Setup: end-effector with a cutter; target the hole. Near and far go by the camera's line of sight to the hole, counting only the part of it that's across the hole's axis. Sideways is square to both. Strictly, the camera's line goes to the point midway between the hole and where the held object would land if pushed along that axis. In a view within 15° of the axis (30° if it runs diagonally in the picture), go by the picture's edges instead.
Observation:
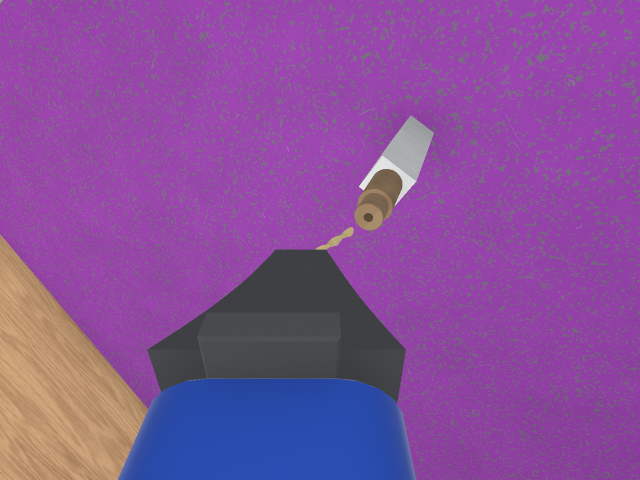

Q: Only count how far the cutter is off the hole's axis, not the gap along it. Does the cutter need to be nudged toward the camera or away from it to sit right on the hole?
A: Away from it
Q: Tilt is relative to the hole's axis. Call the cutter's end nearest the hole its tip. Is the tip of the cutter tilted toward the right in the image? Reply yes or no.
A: yes
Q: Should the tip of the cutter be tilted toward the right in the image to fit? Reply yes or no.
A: no
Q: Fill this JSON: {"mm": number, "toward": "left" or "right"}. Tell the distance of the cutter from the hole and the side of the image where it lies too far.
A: {"mm": 3.5, "toward": "left"}
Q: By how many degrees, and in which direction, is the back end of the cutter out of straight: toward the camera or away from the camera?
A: 13°, away from the camera
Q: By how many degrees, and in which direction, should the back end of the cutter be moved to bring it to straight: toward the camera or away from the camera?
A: 13°, toward the camera
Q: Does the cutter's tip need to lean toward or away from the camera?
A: It needs to lean away from the camera.
